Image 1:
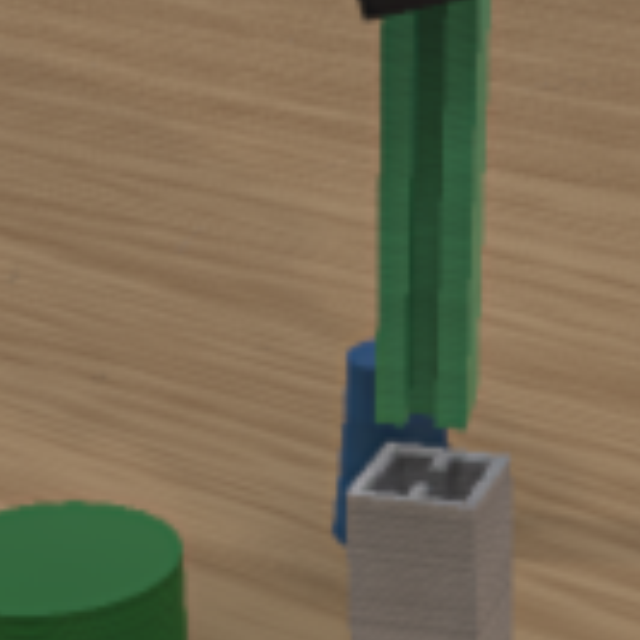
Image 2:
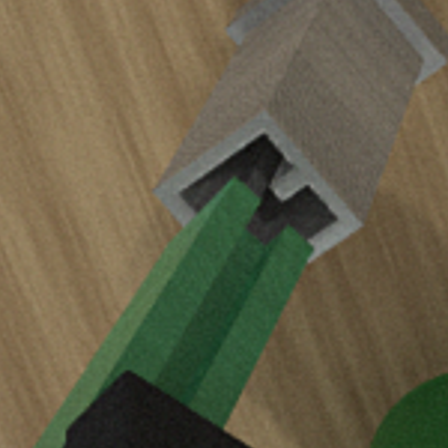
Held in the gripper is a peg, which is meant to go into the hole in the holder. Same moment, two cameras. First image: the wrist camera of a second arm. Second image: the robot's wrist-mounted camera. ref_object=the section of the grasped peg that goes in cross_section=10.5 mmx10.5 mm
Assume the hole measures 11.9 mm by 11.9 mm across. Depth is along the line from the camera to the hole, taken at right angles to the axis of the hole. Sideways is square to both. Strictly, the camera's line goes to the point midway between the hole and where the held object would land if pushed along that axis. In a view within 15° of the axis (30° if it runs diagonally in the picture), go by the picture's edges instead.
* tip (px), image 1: (427, 409)
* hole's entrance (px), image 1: (429, 474)
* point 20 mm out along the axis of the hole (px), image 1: (426, 315)
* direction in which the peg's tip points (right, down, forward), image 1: [-0.04, 0.92, 0.39]
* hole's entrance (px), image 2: (256, 208)
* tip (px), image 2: (240, 245)
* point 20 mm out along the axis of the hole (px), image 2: (212, 301)
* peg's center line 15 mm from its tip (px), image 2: (201, 313)
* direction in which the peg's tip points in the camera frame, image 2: [0.25, -0.36, 0.90]
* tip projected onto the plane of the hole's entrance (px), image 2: (258, 208)
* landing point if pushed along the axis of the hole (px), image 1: (428, 474)
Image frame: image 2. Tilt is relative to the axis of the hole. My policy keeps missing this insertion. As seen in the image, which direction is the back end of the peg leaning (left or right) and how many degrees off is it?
Left, 2.2 degrees
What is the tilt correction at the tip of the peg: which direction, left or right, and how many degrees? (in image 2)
Left, 2.2°
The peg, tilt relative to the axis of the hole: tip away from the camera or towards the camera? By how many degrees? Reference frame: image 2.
1.2° away
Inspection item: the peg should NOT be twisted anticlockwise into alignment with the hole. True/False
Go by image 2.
True
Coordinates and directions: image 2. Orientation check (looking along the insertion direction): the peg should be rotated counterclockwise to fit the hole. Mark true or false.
False
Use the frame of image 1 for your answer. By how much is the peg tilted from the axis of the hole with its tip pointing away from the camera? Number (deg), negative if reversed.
+0.8
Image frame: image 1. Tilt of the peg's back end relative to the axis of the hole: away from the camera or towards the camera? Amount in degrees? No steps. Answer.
0.8° towards
